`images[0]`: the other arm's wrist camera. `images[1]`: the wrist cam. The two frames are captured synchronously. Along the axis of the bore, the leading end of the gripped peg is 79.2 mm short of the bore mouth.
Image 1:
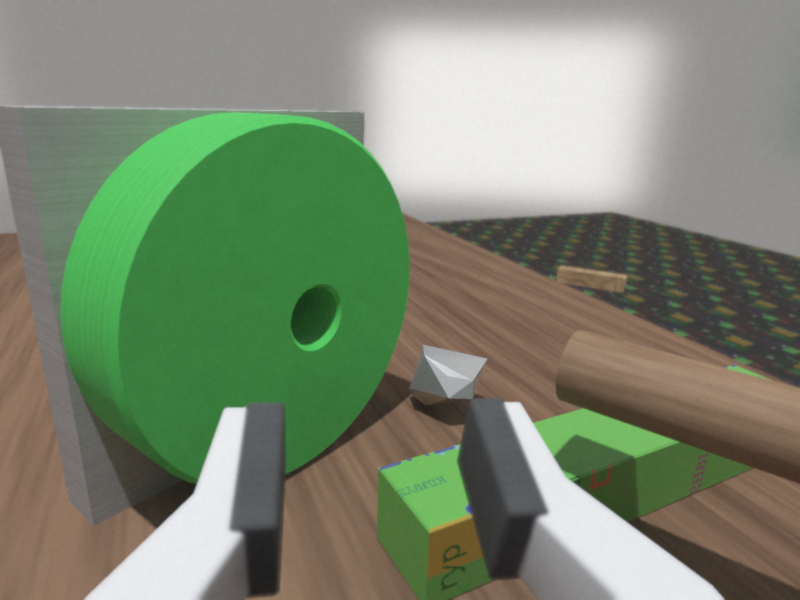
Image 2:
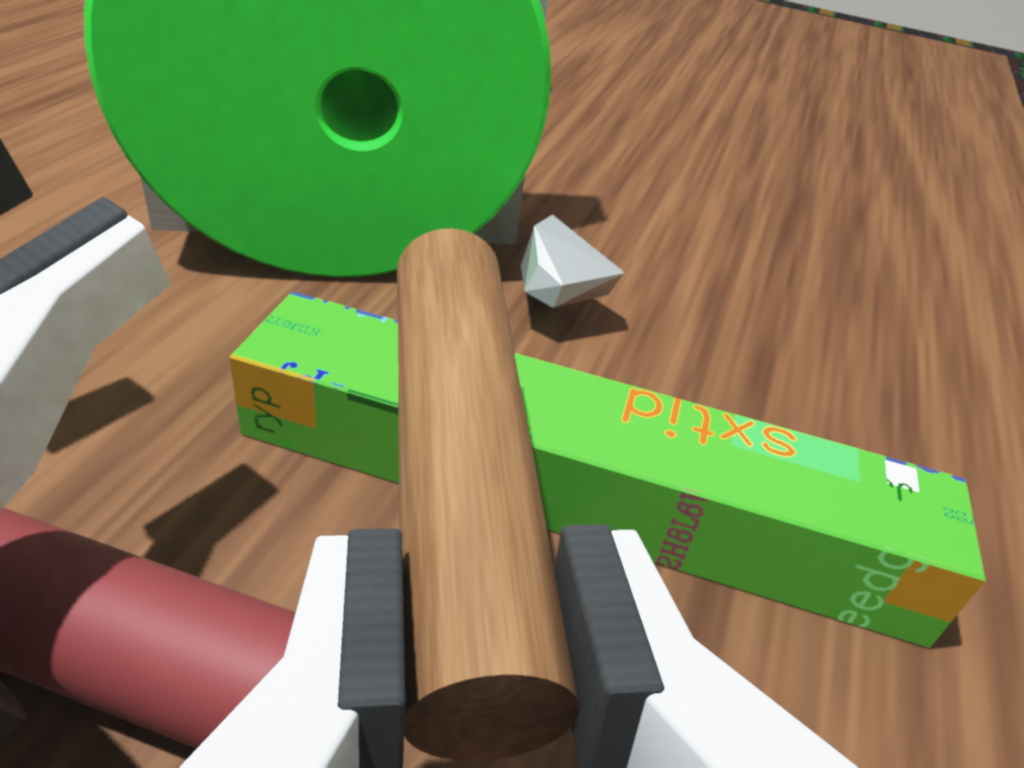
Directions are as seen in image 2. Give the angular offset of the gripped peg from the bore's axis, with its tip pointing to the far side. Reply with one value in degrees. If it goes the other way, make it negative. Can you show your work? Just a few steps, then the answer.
If it were straight, the gripped peg would be seen about 34° from end-on
It's seen about 34° from end-on
Its tail end leans 34 - 34 = 0°
=> 0
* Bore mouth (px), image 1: [317, 317]
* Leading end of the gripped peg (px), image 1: [571, 365]
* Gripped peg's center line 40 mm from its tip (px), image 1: [738, 416]
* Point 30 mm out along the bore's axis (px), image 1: [387, 342]
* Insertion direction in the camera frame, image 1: [-0.78, -0.23, 0.59]
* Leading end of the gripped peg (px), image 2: [448, 273]
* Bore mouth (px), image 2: [359, 110]
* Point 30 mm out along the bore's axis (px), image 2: [355, 161]
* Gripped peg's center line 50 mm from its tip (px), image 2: [466, 460]
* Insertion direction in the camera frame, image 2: [-0.11, -0.66, 0.74]
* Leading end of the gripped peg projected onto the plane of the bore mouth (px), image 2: [432, 109]
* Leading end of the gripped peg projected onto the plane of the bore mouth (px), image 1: [357, 299]
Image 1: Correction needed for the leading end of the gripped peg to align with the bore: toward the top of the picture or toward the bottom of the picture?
Down
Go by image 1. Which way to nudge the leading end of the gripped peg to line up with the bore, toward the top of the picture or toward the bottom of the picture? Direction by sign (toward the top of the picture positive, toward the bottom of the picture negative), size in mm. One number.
-10.1
